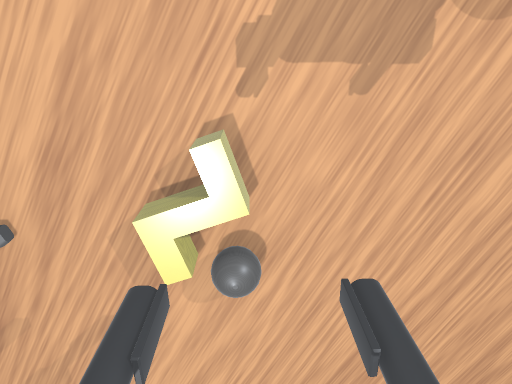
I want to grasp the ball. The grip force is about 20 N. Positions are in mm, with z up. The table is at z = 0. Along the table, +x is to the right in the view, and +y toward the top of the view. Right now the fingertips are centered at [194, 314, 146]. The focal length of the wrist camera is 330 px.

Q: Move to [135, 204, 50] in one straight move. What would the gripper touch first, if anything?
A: Nothing

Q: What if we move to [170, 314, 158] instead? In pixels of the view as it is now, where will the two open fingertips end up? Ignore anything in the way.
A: [77, 321] and [269, 315]

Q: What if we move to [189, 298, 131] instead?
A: [167, 301] and [313, 297]

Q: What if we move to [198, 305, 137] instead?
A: [187, 297] and [343, 292]

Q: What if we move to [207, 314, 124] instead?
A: [215, 257] and [359, 253]

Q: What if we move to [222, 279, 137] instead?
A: [253, 350] and [397, 345]

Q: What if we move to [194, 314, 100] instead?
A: [191, 228] and [314, 225]

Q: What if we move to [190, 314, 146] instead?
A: [155, 294] and [327, 289]
